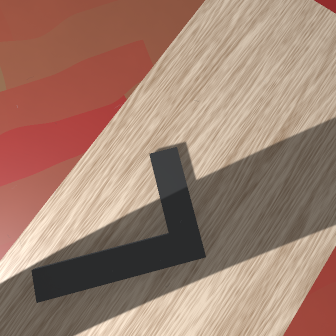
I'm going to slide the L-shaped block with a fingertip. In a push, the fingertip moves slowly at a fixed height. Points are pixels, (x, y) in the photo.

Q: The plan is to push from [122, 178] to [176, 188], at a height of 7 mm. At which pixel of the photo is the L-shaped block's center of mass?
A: [137, 237]

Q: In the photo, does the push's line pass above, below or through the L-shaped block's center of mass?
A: Above it

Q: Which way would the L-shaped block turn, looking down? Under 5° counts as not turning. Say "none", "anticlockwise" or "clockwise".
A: clockwise
